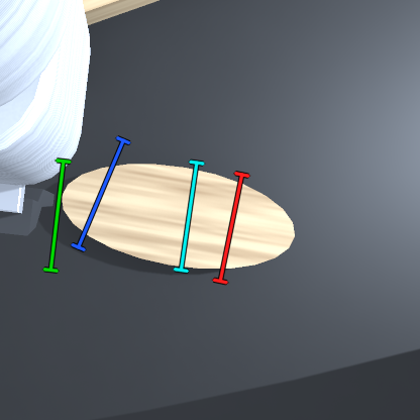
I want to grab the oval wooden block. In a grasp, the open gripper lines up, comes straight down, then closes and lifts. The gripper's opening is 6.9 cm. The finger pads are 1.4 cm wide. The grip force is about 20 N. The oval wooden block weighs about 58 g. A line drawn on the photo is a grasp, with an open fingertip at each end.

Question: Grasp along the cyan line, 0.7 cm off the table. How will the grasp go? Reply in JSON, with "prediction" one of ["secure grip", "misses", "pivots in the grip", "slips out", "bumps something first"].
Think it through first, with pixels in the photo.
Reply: Open fingertips: (181, 270) and (196, 162)
Way in: clear.
The fingers overlap it by 0.6 cm from their tips.
Width at the pads: 6.0 cm
Once gripped, the pads press on it head-on.
Weight: about 58 g
Center of mass: (176, 216), 0.8 cm horizontally from the middle of where it's gripped
The pads can hold that.
Answer: {"prediction": "secure grip"}
